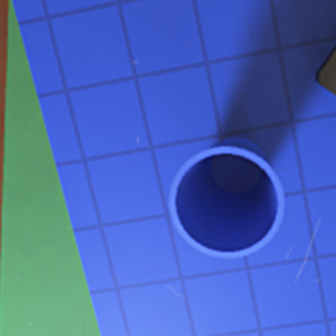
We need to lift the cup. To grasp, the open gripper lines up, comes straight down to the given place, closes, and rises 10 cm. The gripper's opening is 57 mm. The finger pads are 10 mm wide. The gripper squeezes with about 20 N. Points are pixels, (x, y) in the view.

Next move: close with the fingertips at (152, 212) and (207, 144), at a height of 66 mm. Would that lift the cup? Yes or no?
No
